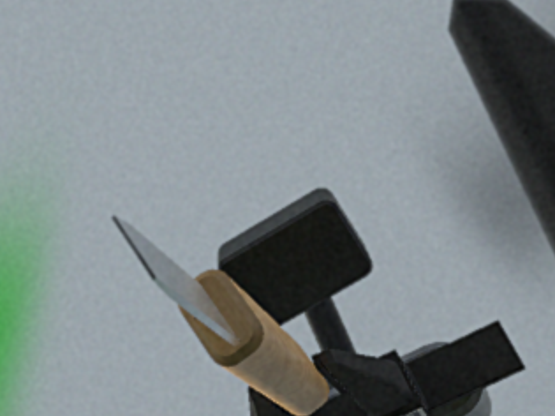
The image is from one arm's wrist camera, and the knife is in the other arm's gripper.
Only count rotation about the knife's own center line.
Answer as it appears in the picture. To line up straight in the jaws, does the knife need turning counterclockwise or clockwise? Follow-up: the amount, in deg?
clockwise, 11.9 degrees
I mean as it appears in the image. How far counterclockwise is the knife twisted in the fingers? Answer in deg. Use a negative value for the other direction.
11.9
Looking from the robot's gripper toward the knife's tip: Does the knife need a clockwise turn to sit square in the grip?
no
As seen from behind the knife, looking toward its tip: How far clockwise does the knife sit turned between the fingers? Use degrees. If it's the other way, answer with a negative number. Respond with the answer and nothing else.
11.9
